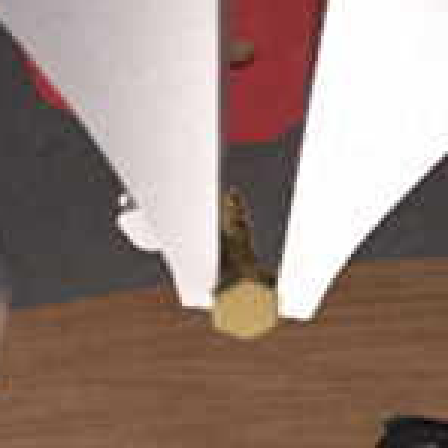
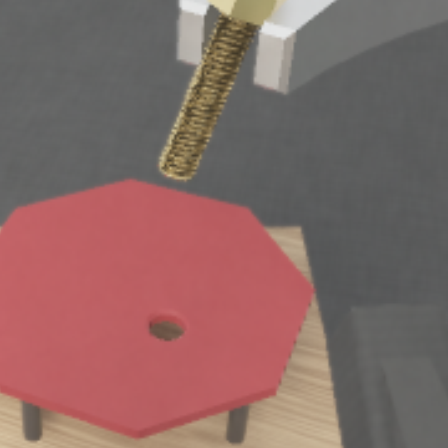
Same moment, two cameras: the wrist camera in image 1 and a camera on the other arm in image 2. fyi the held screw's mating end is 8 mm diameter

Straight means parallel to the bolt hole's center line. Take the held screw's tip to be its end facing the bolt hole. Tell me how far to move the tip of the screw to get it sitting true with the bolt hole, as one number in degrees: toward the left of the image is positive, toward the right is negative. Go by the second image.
-17°

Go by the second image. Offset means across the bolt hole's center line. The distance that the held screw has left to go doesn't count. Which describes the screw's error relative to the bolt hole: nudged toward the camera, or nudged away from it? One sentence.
It's nudged toward the camera.

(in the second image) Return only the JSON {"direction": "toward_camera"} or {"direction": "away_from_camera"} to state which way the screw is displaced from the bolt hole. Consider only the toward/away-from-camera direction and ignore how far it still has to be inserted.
{"direction": "toward_camera"}

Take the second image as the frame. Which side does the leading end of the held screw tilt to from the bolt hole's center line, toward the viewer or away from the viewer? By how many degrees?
13° toward

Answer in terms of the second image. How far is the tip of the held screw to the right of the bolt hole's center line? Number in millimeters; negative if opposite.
-0.6
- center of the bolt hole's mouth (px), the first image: (235, 54)
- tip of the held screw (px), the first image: (226, 202)
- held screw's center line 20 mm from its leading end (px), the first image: (235, 249)
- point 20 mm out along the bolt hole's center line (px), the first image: (230, 103)
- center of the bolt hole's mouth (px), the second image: (167, 324)
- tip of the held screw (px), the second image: (175, 171)
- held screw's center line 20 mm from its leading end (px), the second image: (211, 84)
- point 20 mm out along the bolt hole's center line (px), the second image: (171, 265)
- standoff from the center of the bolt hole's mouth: 49.8 mm
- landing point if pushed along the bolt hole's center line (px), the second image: (163, 336)
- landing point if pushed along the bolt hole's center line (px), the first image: (240, 65)

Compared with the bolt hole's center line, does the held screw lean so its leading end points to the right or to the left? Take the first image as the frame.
left
